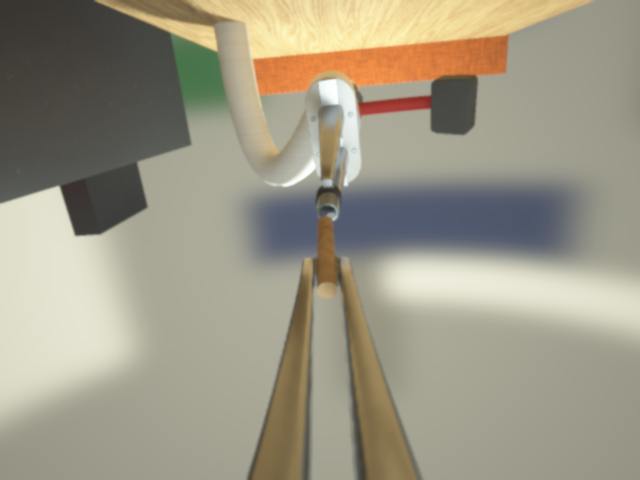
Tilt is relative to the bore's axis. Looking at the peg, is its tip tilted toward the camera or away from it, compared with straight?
away
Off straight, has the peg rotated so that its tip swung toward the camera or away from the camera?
Away from the camera
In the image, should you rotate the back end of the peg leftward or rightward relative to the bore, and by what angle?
Leftward, 3°
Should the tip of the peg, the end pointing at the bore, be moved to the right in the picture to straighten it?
Yes
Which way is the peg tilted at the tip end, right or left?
Left
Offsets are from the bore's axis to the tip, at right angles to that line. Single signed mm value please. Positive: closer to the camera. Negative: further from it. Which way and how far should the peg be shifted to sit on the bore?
2.2
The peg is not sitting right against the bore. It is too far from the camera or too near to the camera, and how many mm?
Too far from the camera, by 2.2 mm.
